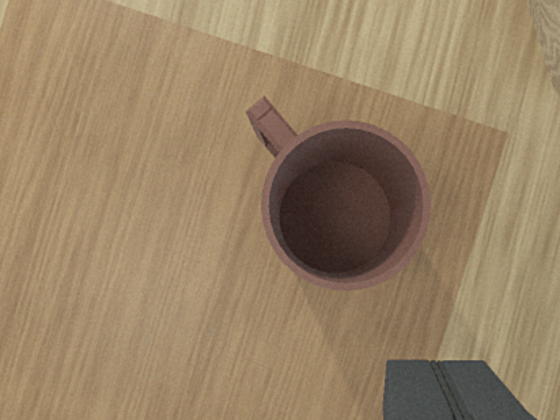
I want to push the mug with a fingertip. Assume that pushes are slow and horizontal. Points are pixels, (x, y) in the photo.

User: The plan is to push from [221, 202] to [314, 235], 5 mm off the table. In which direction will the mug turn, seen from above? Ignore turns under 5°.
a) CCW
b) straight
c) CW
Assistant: a
